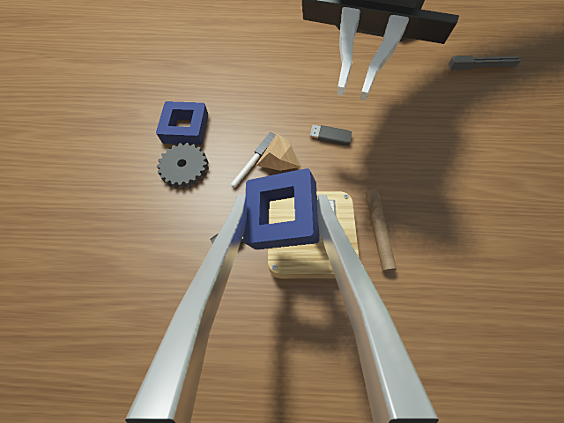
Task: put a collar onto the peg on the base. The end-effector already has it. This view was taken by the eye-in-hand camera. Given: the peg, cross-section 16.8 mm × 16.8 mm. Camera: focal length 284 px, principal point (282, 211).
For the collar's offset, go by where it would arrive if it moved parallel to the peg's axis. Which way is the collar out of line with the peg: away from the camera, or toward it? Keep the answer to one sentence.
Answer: It is out of line toward the camera.
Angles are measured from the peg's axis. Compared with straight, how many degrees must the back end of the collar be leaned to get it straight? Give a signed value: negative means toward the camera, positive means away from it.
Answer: +5°
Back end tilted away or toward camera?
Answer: toward
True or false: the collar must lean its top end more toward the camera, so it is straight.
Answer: False
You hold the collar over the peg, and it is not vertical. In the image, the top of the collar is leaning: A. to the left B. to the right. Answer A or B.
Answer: A
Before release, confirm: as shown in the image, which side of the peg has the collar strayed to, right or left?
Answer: Left
